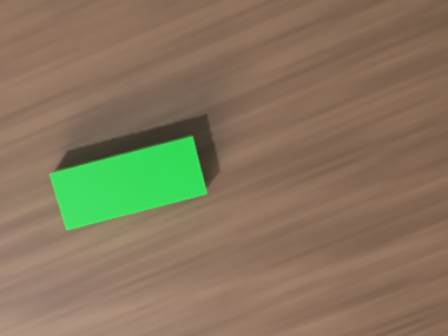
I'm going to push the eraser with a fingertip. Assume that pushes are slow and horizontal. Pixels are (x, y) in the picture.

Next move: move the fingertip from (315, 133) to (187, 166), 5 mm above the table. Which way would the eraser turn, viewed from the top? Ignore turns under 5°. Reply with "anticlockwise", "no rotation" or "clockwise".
no rotation

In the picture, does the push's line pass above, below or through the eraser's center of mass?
Through it

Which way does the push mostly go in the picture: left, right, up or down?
left
